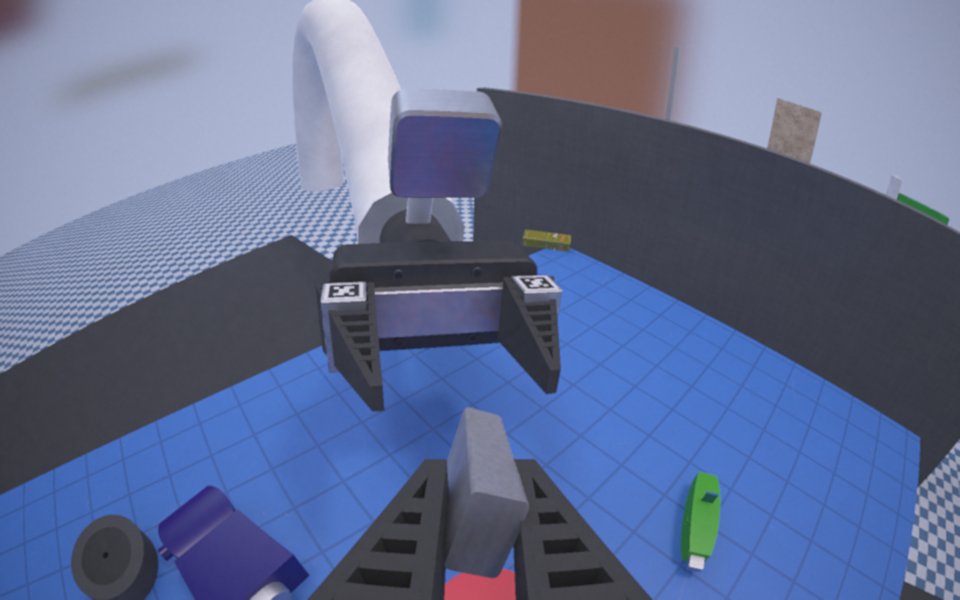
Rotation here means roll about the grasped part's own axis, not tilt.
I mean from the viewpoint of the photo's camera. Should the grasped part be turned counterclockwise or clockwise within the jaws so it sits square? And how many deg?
18 degrees counterclockwise
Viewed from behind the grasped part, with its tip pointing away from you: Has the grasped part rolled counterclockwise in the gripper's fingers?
no
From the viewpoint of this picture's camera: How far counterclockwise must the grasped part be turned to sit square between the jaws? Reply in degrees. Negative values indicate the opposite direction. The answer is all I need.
18
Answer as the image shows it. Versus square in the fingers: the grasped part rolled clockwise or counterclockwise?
clockwise
